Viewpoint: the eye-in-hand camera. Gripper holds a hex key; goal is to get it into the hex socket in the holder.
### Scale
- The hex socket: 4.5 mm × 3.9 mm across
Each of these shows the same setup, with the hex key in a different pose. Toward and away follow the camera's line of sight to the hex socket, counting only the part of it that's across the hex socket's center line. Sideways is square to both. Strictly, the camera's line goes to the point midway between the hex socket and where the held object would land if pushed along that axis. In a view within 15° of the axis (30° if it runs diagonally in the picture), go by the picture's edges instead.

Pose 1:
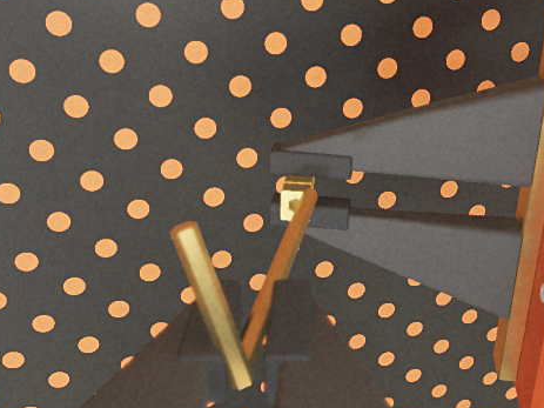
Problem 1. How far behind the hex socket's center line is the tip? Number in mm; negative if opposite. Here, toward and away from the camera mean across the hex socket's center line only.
-9.5

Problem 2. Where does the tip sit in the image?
[310, 194]

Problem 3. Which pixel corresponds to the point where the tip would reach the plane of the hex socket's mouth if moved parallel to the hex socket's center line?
[312, 176]

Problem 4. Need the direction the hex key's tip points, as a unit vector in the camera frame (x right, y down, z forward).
[0.13, -0.37, 0.92]

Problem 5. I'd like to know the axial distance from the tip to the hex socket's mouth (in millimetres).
12.4

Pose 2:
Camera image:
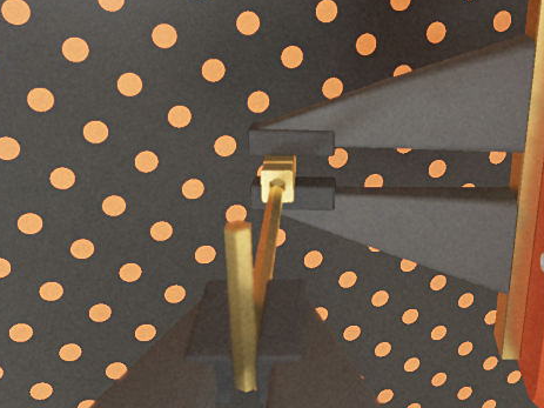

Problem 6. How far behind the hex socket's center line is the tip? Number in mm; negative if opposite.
0.0

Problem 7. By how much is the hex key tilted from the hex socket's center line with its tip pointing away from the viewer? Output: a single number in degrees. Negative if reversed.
0

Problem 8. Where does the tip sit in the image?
[276, 192]

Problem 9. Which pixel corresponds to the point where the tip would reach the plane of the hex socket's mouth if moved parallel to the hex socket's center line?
[277, 186]

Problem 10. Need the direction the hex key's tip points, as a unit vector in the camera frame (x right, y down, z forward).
[0.00, -0.38, 0.92]

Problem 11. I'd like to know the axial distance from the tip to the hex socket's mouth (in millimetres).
3.9

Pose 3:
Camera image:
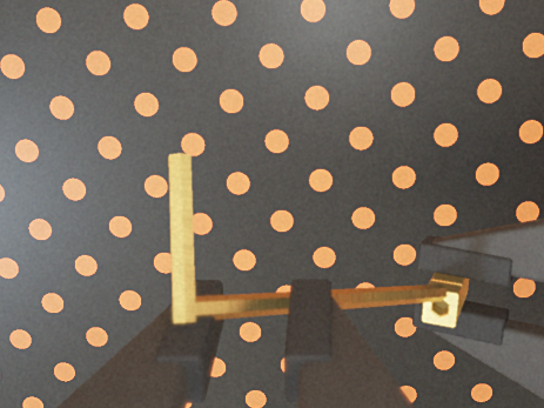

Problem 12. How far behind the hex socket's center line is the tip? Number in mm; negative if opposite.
-4.3

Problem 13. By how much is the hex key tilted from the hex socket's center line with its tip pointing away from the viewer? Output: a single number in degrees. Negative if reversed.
+4

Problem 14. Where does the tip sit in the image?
[441, 292]

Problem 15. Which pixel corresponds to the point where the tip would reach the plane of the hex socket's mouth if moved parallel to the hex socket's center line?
[441, 290]

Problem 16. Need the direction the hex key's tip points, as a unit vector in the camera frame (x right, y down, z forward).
[0.69, 0.07, 0.72]

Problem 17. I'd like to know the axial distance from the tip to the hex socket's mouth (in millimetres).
1.3

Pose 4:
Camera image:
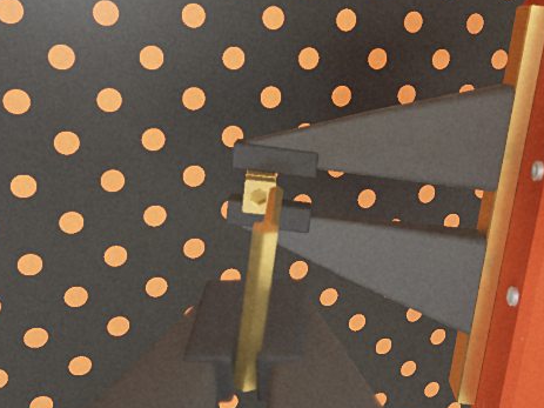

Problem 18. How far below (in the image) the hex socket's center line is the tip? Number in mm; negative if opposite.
-2.6

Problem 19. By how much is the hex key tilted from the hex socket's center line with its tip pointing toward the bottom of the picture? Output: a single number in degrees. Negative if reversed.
-9

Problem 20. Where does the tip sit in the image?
[276, 192]

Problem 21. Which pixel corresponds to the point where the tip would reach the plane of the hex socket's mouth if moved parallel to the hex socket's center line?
[276, 187]

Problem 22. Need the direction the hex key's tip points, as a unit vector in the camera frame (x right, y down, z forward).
[0.00, -0.38, 0.92]

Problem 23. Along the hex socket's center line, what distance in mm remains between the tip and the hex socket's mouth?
Can't tell exactly when looking along the axis: probably 0 to 20 mm. A look from the side would help.

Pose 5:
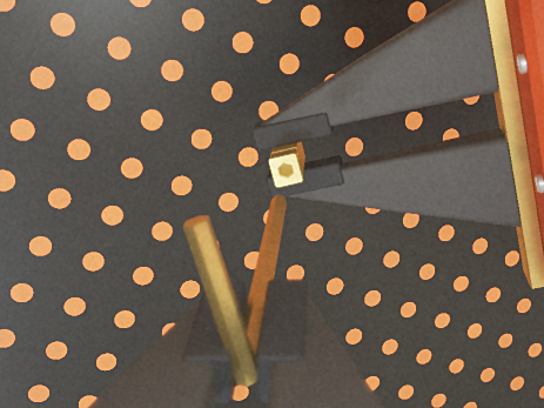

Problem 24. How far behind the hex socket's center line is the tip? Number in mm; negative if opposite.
-0.1

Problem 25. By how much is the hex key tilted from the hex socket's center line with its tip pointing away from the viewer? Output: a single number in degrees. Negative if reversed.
0

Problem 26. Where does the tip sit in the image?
[279, 201]

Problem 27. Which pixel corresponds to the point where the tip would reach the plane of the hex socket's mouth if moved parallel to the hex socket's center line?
[285, 170]

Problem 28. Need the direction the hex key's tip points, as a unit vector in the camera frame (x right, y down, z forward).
[0.01, -0.34, 0.94]

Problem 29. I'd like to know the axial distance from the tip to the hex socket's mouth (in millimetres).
25.3

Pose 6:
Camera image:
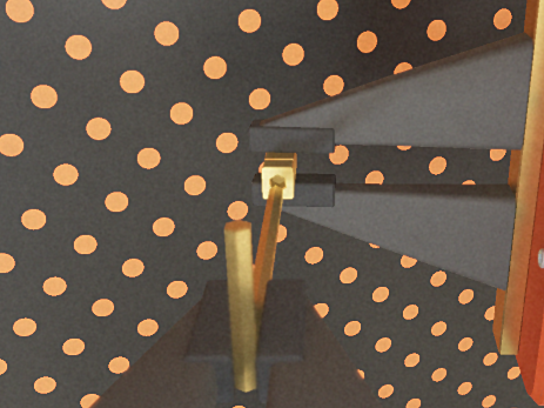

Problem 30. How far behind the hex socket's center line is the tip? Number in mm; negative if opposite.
0.0

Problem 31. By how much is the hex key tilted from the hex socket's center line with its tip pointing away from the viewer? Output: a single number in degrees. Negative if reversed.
0

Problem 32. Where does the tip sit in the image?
[276, 192]

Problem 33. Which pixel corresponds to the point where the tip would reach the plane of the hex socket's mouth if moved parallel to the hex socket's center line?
[277, 183]

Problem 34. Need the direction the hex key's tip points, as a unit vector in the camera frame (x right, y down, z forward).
[0.00, -0.38, 0.92]

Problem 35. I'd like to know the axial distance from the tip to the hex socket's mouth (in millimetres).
6.1

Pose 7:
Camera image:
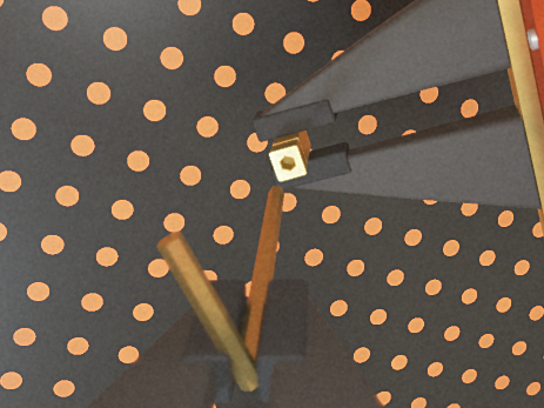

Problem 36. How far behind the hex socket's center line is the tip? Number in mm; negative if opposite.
+1.4

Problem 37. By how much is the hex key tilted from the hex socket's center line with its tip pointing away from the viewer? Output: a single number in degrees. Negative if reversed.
+1

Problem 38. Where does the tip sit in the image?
[276, 192]

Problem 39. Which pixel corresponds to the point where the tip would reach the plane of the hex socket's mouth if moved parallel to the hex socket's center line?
[283, 167]

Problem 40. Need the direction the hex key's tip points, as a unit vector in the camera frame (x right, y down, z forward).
[0.00, -0.38, 0.92]

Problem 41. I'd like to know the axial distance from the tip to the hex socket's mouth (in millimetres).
17.1
